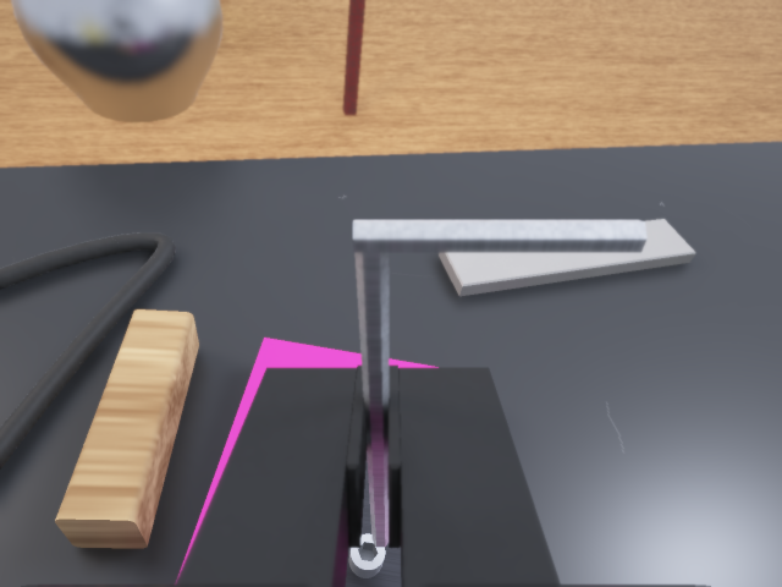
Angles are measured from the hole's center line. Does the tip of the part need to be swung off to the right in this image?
No.
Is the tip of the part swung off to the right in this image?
Yes.
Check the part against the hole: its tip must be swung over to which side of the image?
Left
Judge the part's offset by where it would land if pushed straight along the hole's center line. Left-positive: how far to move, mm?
2 mm
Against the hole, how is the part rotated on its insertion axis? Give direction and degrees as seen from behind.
Anticlockwise 7°
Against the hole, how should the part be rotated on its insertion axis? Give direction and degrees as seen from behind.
Clockwise 7°
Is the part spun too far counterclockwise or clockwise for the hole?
Counterclockwise
